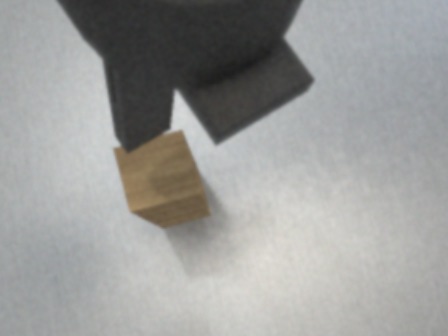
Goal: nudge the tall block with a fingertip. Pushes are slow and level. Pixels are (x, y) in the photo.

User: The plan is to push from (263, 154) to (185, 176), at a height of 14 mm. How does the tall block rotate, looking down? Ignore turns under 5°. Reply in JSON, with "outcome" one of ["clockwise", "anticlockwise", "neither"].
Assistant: {"outcome": "anticlockwise"}
